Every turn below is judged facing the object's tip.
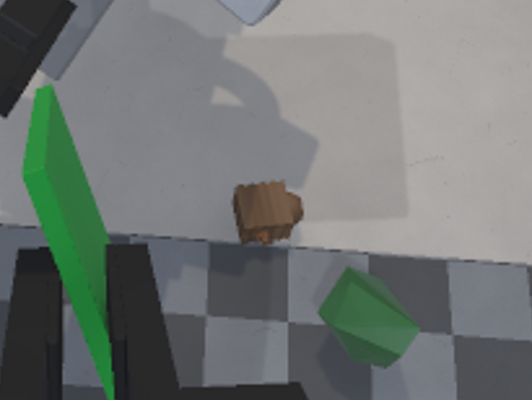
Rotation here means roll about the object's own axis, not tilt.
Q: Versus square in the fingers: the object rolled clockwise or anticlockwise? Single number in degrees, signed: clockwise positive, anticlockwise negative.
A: 18

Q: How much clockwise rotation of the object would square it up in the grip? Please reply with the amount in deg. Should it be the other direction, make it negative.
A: -18
